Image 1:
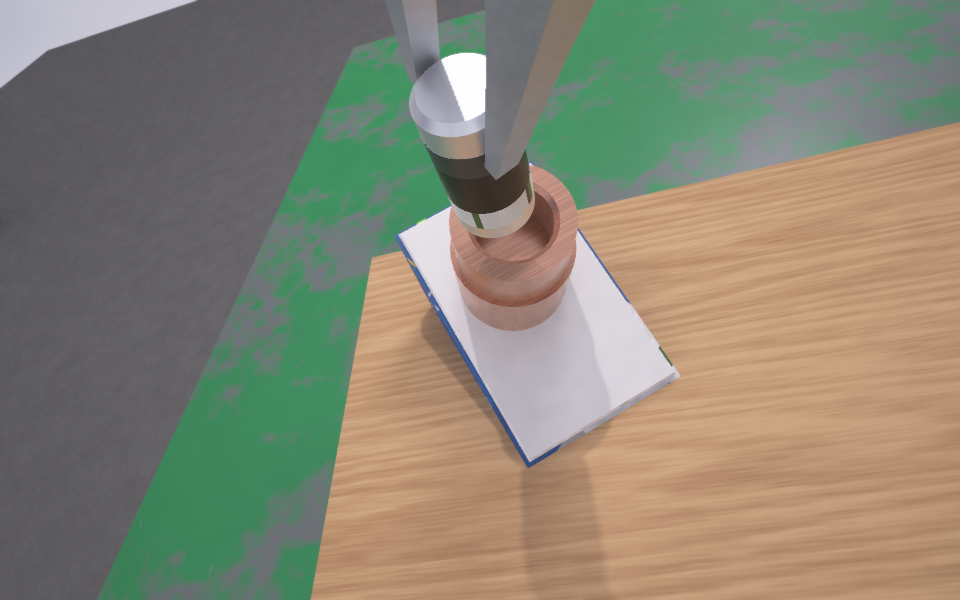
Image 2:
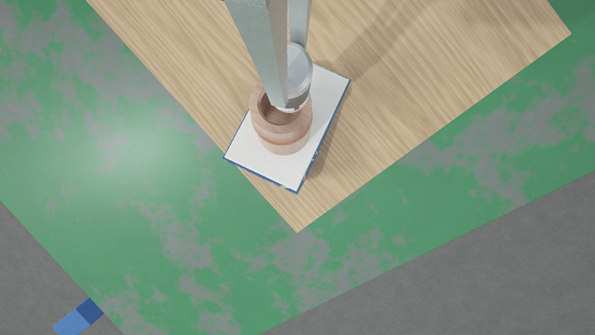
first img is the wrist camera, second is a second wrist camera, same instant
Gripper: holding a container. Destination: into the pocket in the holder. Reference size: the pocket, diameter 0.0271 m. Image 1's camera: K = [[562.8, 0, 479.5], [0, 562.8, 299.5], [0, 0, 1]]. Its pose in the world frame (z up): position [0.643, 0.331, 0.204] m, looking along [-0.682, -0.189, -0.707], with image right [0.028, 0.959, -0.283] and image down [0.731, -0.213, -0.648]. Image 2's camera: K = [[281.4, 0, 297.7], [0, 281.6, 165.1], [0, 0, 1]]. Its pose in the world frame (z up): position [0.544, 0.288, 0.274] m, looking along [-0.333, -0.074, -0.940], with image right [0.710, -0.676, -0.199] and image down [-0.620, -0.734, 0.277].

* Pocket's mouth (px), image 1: (513, 220)
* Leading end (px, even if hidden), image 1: (496, 206)
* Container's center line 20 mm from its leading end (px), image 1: (483, 165)
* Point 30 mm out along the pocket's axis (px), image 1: (513, 174)
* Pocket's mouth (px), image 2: (280, 103)
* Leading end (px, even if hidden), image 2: (289, 94)
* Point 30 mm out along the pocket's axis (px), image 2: (277, 82)
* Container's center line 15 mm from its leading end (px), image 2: (288, 87)
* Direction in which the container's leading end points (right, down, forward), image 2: [0.00, -0.01, 1.00]
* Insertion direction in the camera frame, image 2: [-0.01, 0.17, 0.99]
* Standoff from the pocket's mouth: 19.1 mm
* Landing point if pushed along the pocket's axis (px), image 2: (290, 106)
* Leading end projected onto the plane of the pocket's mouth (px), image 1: (497, 232)
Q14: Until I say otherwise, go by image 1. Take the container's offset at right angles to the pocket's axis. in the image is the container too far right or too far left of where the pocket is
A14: too far left
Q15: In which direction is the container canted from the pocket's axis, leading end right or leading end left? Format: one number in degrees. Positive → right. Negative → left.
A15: 9
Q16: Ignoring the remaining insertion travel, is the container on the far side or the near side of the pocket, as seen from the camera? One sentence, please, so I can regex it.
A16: It is on the near side.
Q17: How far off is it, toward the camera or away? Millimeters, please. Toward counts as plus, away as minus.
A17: +4.3 mm
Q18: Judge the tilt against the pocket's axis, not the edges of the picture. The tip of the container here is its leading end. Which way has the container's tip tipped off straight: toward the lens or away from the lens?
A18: Toward the lens, by 6°.
